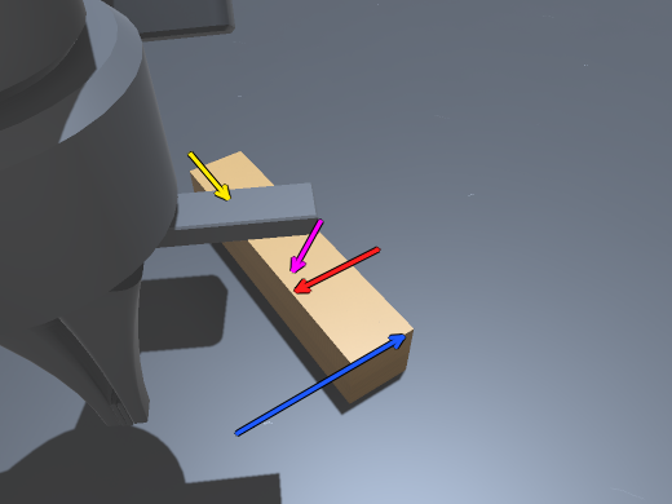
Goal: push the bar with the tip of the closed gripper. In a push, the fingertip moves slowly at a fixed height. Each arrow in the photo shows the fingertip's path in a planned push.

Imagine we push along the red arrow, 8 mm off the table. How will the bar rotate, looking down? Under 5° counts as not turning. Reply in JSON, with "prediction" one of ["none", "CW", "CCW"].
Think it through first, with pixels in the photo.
The push goes from [377, 249] to [297, 290].
In the photo, it goes mostly left.
The center of mass is at [288, 262]. Projected to the push's height, it's at [289, 272].
The push's line passes below the center of mass.
Pushing left, below the center of mass, turns it clockwise.
Answer: {"prediction": "CW"}
